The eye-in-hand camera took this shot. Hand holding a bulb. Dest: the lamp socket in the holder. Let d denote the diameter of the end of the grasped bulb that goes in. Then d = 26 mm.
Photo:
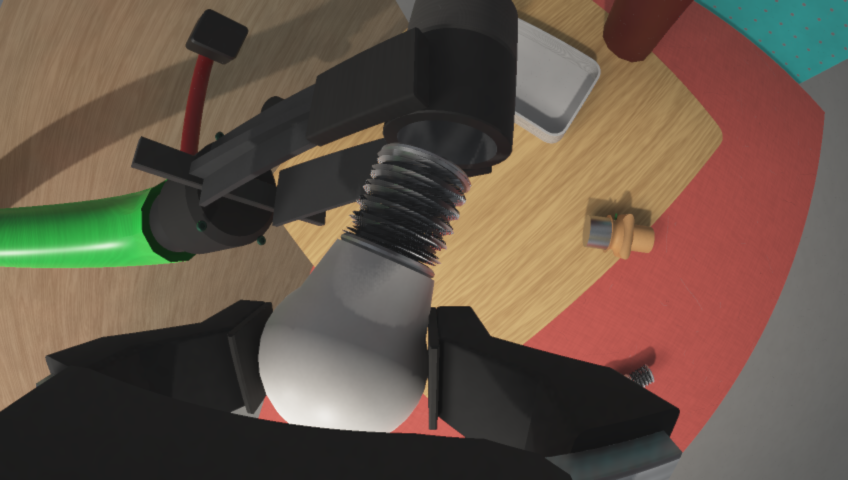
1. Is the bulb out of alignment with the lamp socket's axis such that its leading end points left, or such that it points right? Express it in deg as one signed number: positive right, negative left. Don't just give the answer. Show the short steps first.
Leading end at (426, 167)
50 mm back along its center line: (348, 348)
If it were straight, that would be at (395, 363)
The difference has a component of 48.6 px left
At about 4.05 px/mm, that's 48.6 / 4.05 = 12.0 mm
Its tail end leans asin(12.0 / 50) = 14° that way, so its leading end points right
=> 14
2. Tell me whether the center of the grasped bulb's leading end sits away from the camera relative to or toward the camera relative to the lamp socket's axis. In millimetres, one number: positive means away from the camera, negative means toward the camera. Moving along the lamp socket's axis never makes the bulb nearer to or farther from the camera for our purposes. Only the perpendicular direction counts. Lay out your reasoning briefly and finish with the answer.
Leading end at (426, 167), lamp socket at (446, 145)
Gap along the axis ≈ 8.2 mm
Pushed straight in, it lands at (431, 138)
Its miss has a component of 4.0 px toward the camera
Scale that way ≈ 1.54 px/mm
Offset = 4.0 / 1.54 = 2.6 mm
=> -2.6
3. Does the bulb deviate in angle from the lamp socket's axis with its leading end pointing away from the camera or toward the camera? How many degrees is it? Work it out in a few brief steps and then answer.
If it were straight, the bulb would be seen about 70° from end-on
It's seen about 71° from end-on
Its tail end leans 71 - 70 = 1° away from the camera, so its leading end points toward the camera
=> Toward, 1 deg
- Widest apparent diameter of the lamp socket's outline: 101 px
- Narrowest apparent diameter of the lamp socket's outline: 42 px
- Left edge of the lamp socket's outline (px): (397, 137)
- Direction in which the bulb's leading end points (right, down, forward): [0.39, -0.91, 0.13]
